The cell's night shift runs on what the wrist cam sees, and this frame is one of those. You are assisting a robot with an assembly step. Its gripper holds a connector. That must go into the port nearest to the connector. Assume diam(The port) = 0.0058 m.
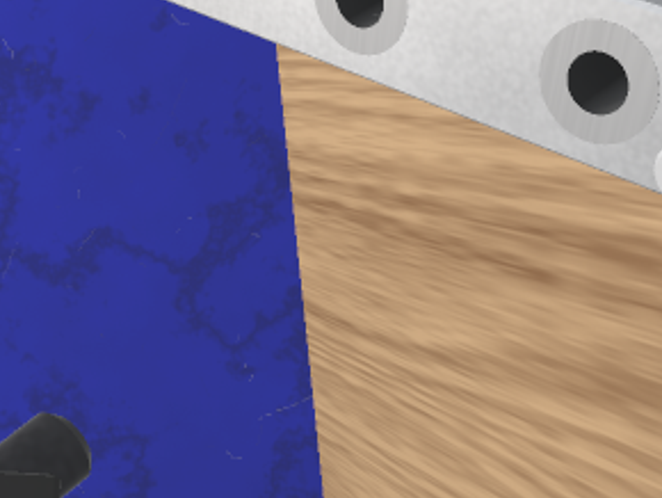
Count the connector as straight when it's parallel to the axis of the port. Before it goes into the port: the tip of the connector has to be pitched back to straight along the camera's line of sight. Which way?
Away from the lens

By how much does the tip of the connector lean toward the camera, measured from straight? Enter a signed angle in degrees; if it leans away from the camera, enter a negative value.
5.9°

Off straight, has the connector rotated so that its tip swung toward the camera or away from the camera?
Toward the camera

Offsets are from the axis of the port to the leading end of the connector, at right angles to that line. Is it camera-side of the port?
No.

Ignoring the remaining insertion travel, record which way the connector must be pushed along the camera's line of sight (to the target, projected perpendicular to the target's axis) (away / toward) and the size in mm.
Toward, 2 mm

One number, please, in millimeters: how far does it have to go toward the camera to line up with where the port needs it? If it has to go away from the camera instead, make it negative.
+2 mm
